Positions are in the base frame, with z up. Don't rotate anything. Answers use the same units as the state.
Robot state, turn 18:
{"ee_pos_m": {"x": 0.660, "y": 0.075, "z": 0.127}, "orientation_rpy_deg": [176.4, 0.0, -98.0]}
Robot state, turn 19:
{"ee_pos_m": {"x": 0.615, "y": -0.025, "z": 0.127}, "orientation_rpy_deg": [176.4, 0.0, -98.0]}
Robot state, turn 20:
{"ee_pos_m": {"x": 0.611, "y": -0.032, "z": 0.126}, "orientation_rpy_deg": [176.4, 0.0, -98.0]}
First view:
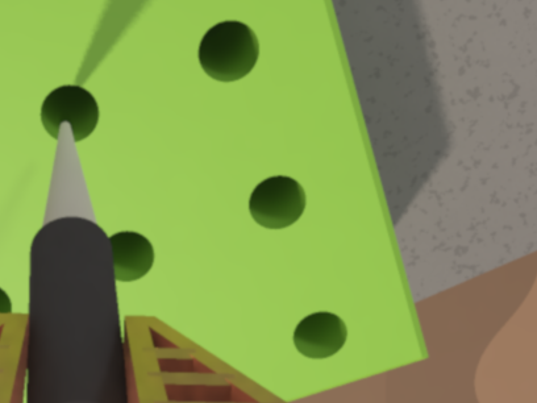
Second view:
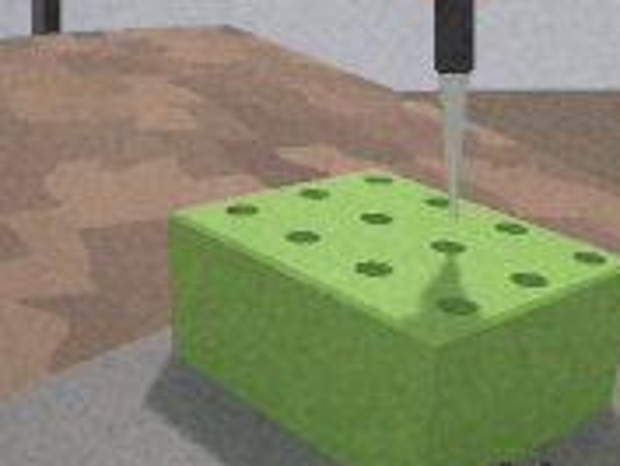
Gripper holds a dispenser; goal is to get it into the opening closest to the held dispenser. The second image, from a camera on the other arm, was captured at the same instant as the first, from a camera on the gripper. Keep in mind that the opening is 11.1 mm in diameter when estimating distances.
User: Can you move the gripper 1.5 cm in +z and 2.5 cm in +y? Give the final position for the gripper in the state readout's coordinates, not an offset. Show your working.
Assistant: Now at {"x": 0.611, "y": -0.032, "z": 0.126}
Move by {"x": 0.000, "y": 0.025, "z": 0.015}
x: 0.611 + 0.000 = 0.611
y: -0.032 + 0.025 = -0.007
z: 0.126 + 0.015 = 0.141
So: {"x": 0.611, "y": -0.007, "z": 0.141}
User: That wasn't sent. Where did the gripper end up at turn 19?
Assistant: {"x": 0.615, "y": -0.025, "z": 0.127}
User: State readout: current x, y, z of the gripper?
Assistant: {"x": 0.611, "y": -0.032, "z": 0.126}
